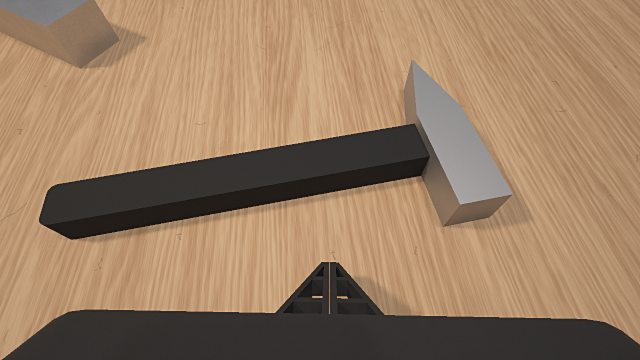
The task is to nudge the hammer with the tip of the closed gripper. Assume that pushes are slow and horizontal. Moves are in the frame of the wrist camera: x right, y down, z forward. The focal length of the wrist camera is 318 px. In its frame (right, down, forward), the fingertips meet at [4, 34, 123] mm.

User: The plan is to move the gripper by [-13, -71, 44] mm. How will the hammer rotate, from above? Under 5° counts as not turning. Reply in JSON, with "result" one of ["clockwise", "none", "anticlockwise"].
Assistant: {"result": "clockwise"}

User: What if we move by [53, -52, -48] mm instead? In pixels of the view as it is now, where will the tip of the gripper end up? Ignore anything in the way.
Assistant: [560, 103]

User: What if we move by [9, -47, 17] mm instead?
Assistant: [348, 150]

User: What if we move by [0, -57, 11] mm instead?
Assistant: [328, 125]

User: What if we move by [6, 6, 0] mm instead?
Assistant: [345, 284]

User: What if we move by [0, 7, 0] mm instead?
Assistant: [329, 286]

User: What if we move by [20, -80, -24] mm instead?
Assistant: [395, 33]
